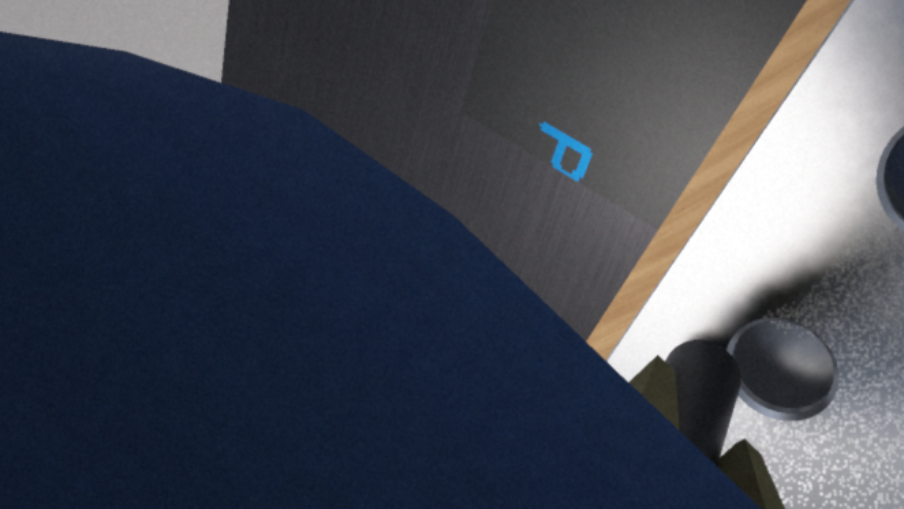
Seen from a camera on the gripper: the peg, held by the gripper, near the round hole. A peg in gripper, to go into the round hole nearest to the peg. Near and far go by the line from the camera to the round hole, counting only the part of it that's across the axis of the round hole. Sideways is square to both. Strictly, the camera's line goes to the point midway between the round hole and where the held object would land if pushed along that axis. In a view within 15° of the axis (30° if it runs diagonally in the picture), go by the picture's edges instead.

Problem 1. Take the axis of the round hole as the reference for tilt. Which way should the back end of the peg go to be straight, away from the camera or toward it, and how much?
Away from the camera, 4 degrees.
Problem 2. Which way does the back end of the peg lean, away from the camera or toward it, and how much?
Toward the camera, 4 degrees.
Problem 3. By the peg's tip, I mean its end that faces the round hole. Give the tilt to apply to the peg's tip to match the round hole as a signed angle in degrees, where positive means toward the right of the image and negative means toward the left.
+6°
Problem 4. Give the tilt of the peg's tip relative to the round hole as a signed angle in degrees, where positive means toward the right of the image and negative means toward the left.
-6°
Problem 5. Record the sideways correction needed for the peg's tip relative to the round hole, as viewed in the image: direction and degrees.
Right, 6°
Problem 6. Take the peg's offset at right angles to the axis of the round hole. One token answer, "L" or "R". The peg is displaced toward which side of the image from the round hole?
L
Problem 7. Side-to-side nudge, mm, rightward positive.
10.0 mm
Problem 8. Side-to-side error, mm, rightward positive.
-10.0 mm
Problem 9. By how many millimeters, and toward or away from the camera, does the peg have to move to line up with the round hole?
7.2 mm toward the camera.
